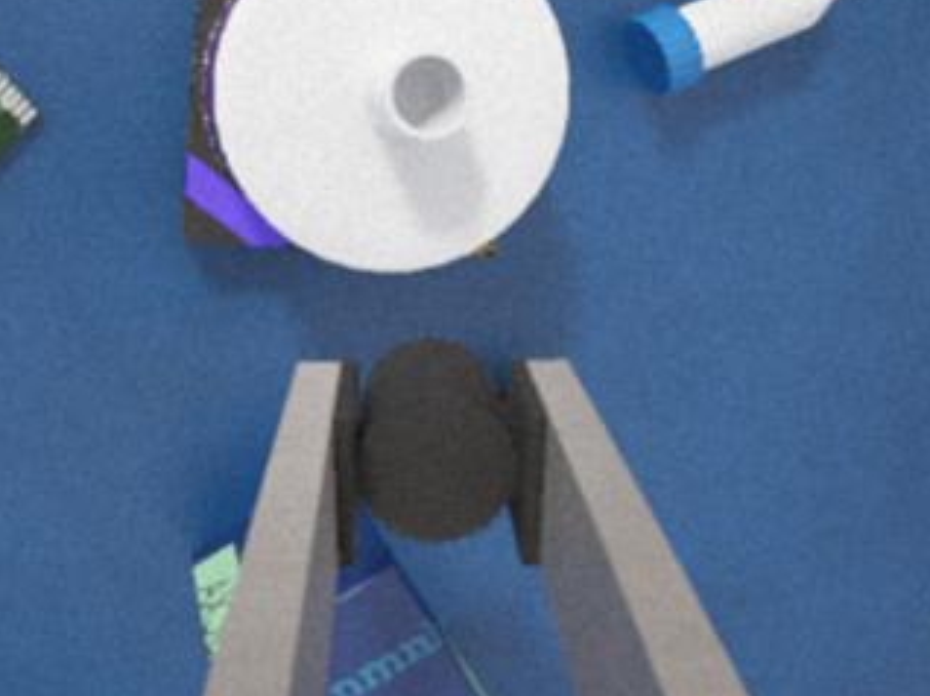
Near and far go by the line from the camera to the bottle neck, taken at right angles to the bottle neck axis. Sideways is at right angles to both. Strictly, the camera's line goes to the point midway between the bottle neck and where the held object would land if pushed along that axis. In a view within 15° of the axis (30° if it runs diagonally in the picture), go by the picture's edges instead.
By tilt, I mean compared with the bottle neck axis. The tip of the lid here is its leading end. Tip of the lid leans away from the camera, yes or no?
Yes
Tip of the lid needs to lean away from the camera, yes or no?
No
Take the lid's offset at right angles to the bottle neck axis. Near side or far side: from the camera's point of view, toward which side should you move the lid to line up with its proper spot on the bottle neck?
Near side
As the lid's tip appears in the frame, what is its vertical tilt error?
Tip tilted up
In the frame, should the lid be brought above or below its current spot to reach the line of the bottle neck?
Above
